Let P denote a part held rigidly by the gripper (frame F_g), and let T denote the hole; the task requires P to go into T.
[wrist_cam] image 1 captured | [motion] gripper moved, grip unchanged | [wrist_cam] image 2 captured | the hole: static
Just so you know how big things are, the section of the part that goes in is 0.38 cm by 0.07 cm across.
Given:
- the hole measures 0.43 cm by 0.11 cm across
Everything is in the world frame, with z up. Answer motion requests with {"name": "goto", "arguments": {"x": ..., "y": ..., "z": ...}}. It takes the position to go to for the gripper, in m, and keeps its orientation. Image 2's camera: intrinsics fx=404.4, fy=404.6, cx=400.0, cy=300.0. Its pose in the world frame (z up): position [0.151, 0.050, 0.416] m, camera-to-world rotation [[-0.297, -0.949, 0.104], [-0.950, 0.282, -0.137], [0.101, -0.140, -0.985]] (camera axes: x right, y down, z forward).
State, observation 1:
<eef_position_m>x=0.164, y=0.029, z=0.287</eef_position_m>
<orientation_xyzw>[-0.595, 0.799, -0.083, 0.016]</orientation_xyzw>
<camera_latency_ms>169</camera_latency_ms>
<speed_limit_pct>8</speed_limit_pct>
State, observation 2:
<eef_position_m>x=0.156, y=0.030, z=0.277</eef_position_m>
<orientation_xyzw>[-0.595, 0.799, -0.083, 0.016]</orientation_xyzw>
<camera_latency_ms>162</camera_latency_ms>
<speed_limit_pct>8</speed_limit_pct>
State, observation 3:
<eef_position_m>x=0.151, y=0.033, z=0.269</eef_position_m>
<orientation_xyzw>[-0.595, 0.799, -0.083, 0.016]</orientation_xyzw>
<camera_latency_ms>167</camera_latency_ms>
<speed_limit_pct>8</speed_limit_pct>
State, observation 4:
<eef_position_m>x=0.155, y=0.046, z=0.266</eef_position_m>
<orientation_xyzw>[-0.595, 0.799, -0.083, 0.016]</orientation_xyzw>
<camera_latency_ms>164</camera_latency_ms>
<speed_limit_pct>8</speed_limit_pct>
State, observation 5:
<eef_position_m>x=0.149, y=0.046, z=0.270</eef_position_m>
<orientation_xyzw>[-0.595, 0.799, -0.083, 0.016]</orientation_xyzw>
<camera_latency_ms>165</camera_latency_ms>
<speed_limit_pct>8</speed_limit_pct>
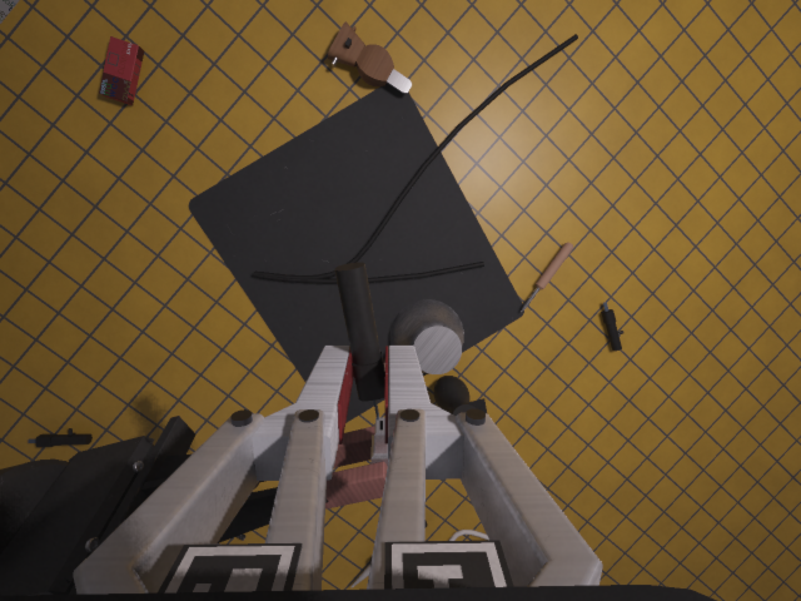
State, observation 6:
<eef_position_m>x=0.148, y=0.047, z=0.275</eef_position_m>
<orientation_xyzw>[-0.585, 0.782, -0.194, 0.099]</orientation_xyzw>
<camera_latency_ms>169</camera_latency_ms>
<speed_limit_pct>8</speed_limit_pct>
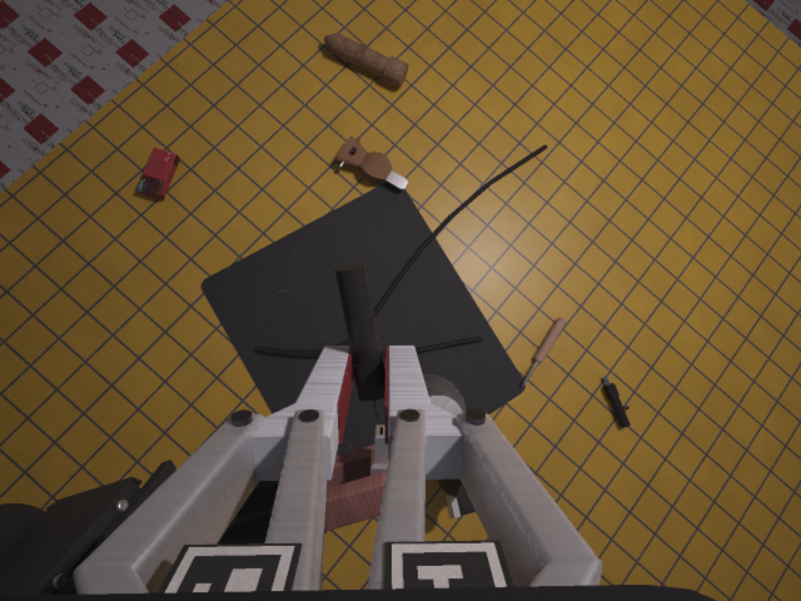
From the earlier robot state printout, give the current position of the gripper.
x=0.148, y=0.047, z=0.275
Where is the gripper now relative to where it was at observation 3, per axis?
x=-0.003, y=0.014, z=0.006
